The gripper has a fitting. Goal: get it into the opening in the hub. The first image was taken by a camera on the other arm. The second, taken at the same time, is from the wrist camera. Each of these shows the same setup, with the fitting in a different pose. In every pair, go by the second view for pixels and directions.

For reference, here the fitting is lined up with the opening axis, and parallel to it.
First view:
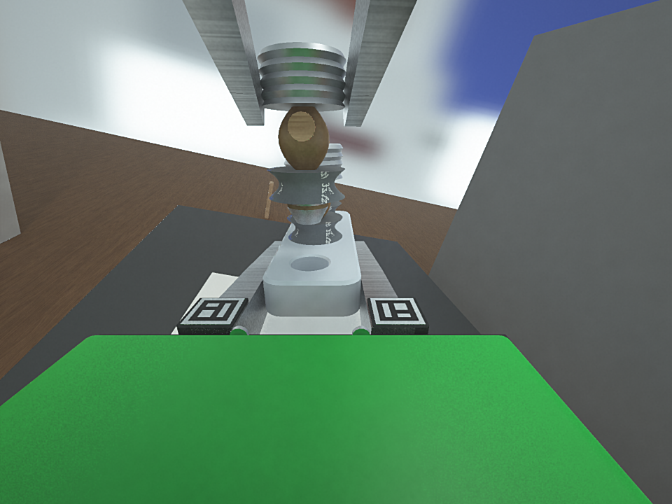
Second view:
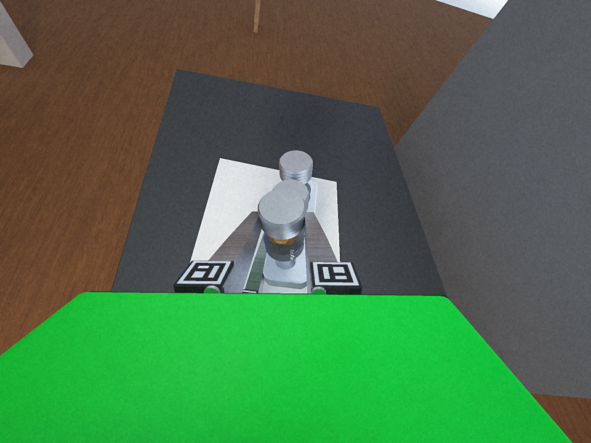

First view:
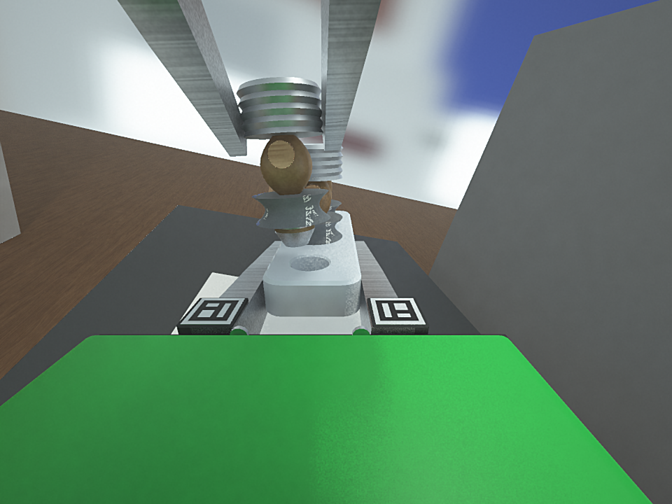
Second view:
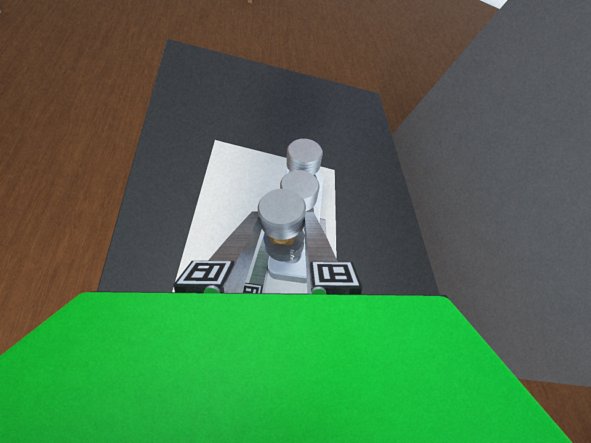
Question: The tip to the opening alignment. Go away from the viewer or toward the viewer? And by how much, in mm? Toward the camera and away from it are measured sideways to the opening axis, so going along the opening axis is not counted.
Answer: Away, 1 mm
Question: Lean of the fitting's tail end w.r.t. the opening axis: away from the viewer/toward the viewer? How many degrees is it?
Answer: Away, 3°
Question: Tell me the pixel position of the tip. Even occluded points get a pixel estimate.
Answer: (285, 250)
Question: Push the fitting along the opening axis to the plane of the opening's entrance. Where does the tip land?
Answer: (284, 254)
